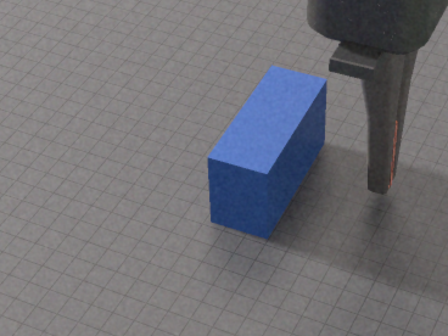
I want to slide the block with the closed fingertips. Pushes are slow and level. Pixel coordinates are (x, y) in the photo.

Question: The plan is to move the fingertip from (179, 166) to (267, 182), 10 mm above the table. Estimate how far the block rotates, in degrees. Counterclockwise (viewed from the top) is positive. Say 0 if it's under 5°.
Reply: 22
